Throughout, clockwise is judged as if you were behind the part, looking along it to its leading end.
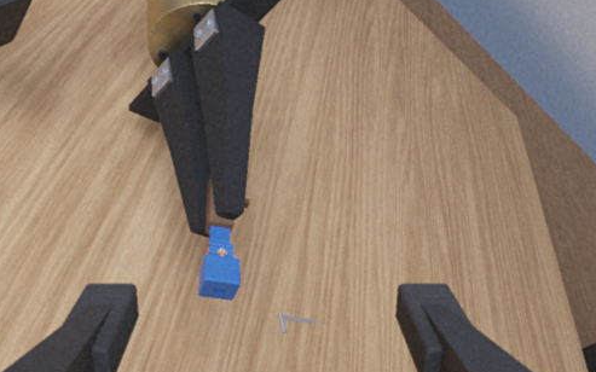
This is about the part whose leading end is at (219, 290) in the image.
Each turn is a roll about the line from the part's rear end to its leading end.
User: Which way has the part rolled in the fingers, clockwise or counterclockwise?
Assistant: clockwise

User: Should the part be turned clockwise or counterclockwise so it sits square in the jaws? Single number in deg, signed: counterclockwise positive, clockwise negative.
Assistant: 23
